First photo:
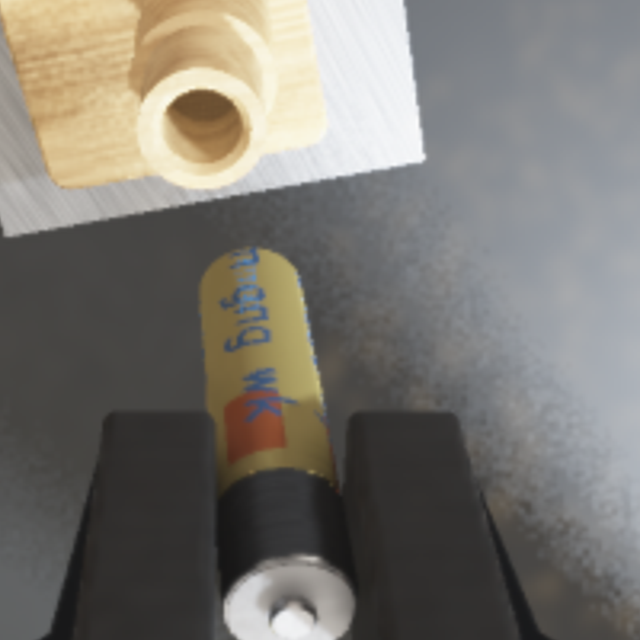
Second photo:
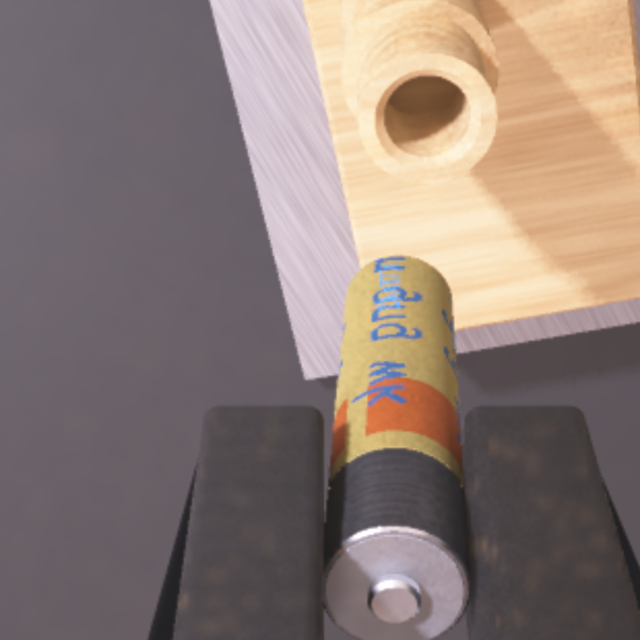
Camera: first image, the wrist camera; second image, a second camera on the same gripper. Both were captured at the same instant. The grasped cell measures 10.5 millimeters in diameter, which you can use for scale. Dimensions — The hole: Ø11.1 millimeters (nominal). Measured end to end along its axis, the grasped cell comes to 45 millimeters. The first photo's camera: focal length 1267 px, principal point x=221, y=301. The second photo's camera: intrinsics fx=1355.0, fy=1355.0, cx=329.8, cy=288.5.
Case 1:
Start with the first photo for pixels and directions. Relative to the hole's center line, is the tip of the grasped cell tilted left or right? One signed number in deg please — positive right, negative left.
-3

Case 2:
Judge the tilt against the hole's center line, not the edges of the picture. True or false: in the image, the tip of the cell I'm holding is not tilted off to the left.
False

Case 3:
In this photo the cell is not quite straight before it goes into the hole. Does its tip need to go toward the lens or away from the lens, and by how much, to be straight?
Away from the lens, 2°

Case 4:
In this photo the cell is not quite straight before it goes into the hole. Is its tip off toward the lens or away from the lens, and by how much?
Toward the lens, 2°

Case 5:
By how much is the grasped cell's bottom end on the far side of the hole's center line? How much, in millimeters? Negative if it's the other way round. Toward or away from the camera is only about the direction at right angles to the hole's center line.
-2
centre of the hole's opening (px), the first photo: x=201, y=130
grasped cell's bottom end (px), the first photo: x=249, y=289
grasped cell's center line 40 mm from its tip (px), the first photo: x=286, y=571
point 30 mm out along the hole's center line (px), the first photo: x=198, y=239
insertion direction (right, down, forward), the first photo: [0.00, -0.53, 0.85]
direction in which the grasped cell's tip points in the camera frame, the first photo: [-0.05, -0.55, 0.83]
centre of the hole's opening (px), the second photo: x=427, y=120
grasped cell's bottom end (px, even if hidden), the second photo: x=398, y=302
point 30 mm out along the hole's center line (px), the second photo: x=445, y=222
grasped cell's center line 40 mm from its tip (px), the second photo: x=395, y=556
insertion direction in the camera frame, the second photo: [0.00, -0.47, 0.88]
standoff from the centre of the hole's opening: 44 mm
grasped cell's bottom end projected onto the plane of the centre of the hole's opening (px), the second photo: x=383, y=134
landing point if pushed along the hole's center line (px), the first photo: x=243, y=117

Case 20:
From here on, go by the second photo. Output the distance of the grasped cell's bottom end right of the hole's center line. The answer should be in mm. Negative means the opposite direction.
-6

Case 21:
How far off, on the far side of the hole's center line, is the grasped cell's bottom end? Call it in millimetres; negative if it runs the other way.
1

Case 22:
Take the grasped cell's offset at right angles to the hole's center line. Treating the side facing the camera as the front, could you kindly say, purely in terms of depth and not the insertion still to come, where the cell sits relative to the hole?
Behind it
